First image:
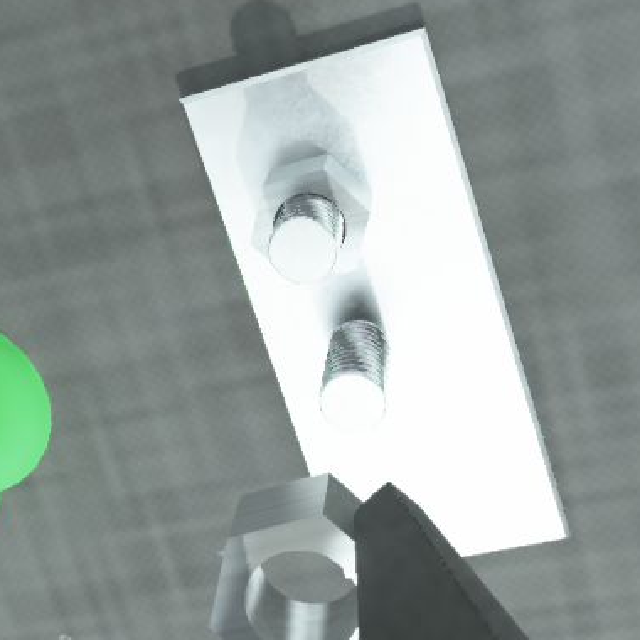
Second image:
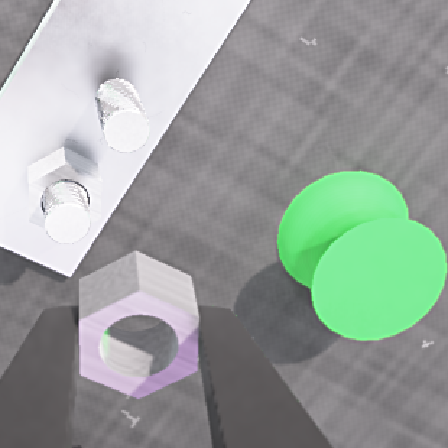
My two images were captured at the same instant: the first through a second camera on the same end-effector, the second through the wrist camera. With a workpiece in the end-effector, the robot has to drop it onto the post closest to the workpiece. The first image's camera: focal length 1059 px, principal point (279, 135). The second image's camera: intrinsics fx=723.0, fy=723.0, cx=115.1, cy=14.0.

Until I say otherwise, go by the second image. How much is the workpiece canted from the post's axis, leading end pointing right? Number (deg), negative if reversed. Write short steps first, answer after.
Leading end at (135, 302)
10 mm back along its center line: (139, 355)
If it were straight, that would be at (146, 350)
The difference has a component of 7.4 px left
At about 7.53 px/mm, that's 7.4 / 7.53 = 1.0 mm
Its tail end leans asin(1.0 / 10) = 6° that way, so its leading end points right
Answer: 6

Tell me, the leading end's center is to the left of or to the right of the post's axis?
Left

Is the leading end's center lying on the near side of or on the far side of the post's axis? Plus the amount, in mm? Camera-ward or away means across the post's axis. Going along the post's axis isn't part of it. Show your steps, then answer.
The second image: leading end at (135, 302), post at (127, 132)
The first image: leading end at (311, 554), post at (352, 404)
Let g be the gap along the axis, d the offset away from the second image's camera, and s the offset to the right in the second image
s ≈ -6.5 mm
In the second image it looks 23.7 mm out along the axis: 0.44 g + 0.9 d + 0.04 s = 23.7
In the first image it looks 15.0 mm out along the axis: 0.49 g - 0.32 d + 0.81 s = 15.0
Solving: g = 44.5 mm, d = 4.9 mm
Answer: Far side, 4.9 mm

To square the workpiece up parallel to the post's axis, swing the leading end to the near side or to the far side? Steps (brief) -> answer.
If it were straight, the workpiece would be seen about 38° from end-on
It's seen about 41° from end-on
Its tail end leans 41 - 38 = 3° to the far side, so its leading end points to the near side
Answer: Far side
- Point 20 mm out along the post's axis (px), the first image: (342, 485)
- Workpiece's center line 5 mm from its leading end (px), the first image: (306, 582)
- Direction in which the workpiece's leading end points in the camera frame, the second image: [-0.04, -0.33, 0.94]
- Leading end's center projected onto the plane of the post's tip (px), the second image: (102, 162)
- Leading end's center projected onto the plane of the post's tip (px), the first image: (342, 352)

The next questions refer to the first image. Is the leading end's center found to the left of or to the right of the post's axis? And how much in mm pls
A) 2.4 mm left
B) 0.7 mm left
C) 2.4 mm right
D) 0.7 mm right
A

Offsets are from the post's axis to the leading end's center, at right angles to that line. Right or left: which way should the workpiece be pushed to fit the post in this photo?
It should be pushed to the right.
